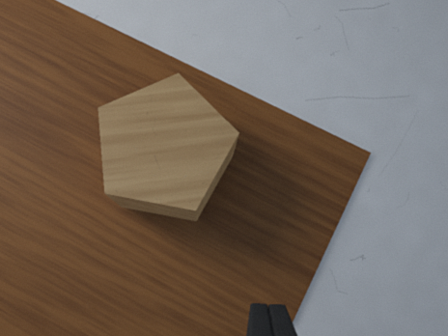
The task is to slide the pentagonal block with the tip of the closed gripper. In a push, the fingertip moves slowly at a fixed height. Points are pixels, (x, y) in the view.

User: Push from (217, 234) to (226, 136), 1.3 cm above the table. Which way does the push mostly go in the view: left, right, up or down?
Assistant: up

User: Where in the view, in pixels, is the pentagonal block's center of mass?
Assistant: (166, 154)

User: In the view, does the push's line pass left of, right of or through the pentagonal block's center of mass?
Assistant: Right of it

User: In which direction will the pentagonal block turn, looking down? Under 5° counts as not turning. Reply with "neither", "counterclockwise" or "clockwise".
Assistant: counterclockwise
